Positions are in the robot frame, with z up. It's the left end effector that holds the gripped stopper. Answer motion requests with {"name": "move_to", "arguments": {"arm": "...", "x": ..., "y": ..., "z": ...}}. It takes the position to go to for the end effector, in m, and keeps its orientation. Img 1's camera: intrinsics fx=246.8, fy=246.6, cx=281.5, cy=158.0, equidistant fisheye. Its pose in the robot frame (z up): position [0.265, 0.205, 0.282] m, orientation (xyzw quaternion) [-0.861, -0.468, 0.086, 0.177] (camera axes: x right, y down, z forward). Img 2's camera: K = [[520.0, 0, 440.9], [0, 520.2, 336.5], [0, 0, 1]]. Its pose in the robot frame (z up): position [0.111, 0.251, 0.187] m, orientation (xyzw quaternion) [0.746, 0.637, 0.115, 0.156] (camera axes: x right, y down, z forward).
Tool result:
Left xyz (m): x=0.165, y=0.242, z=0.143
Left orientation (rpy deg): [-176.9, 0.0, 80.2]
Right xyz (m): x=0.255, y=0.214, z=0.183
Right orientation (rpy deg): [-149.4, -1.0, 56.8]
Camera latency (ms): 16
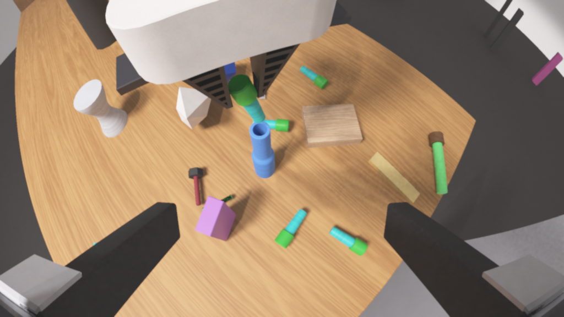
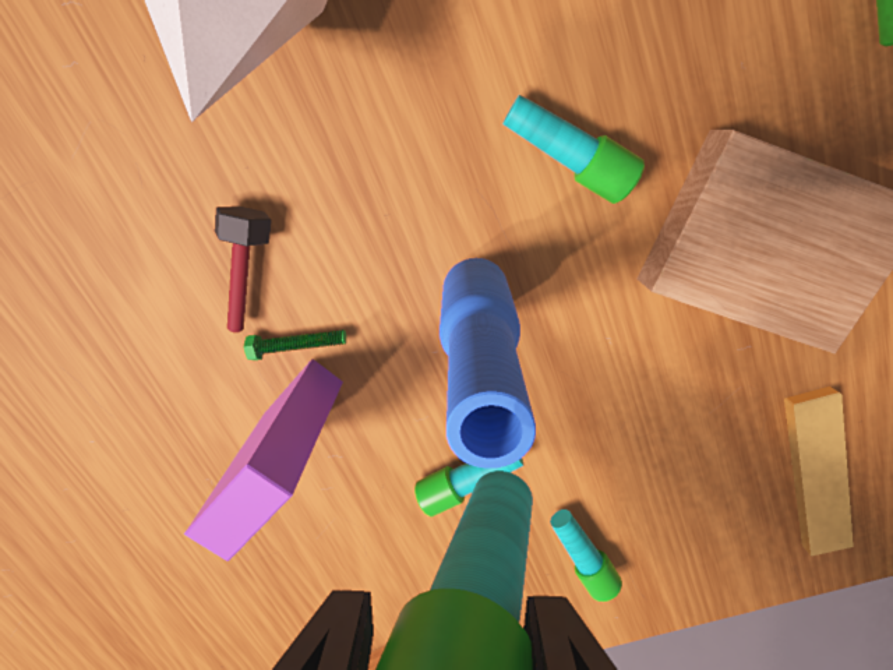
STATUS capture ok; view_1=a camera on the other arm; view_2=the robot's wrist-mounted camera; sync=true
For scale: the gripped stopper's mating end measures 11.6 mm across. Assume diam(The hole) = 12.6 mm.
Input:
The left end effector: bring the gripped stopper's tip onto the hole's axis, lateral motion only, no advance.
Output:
{"name": "move_to", "arguments": {"arm": "left", "x": 0.165, "y": 0.241, "z": 0.143}}

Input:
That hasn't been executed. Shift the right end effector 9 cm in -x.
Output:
{"name": "move_to", "arguments": {"arm": "right", "x": 0.165, "y": 0.214, "z": 0.183}}

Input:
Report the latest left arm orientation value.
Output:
[-176.9, 0.0, 80.2]
